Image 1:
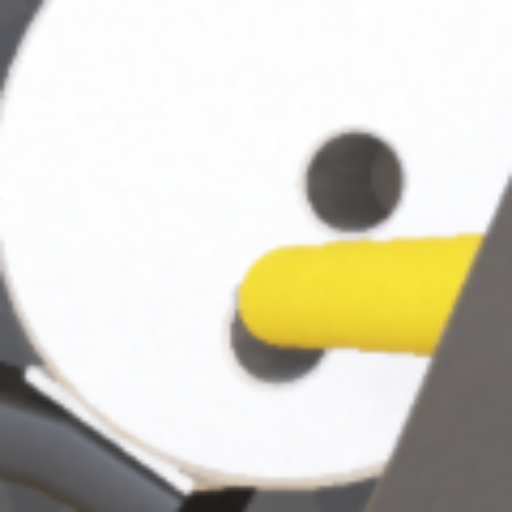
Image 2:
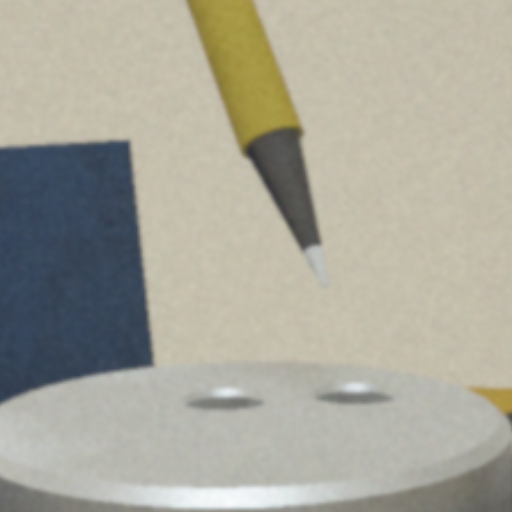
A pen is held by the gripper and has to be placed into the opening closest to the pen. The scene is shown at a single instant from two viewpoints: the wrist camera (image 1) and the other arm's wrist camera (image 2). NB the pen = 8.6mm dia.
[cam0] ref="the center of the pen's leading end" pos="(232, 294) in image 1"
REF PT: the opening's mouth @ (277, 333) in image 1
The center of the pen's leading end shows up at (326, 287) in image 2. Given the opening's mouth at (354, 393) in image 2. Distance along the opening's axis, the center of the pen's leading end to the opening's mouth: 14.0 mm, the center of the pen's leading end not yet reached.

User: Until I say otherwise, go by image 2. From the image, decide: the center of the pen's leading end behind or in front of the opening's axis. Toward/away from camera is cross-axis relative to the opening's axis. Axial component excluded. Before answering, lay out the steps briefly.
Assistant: Image 2: leading end at (326, 287), opening at (354, 393)
Image 1: leading end at (232, 294), opening at (277, 333)
Let g be the gap along the axis, d the offset away from image 2's camera, and s the offset to the right in image 2
s ≈ -3.2 mm
In image 2 it looks 12.9 mm out along the axis: 0.98 g + 0.22 d = 12.9
In image 1 it looks -4.8 mm across the axis (down is positive): 0.82 d + 0.58 s = -4.8
Solving: g = 14.0 mm, d = -3.6 mm
Final answer: in front

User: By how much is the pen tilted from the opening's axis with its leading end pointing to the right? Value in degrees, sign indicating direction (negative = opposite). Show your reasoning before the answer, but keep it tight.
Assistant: Leading end at (326, 287)
30 mm back along its center line: (249, 79)
If it were straight, that would be at (320, 40)
The difference has a component of 76.3 px to the left
At about 7.92 px/mm, that's 76.3 / 7.92 = 9.6 mm
Its rear end leans asin(9.6 / 30) = 19° that way, so its leading end points to the right
Final answer: 19

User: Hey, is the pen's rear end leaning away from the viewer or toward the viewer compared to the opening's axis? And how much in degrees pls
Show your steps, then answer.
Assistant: If it were straight, the pen would be seen about 83° from end-on
It's seen about 104° from end-on
Its rear end leans 104 - 83 = 21° away from the viewer, so its leading end points toward the viewer
Final answer: away, 21°

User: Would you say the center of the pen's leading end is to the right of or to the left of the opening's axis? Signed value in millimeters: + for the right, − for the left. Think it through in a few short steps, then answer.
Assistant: Leading end at (326, 287), opening at (354, 393)
Gap along the axis ≈ 14.0 mm
Pushed straight in, it lands at (329, 400)
Its miss has a component of 25.8 px to the left
Scale that way ≈ 8.08 px/mm
Offset = 25.8 / 8.08 = 3.2 mm
Final answer: -3.2
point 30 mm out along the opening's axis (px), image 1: (194, 362)
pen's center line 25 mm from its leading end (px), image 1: (301, 295)
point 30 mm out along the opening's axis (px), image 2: (349, 155)
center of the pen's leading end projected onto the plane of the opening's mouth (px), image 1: (268, 285)
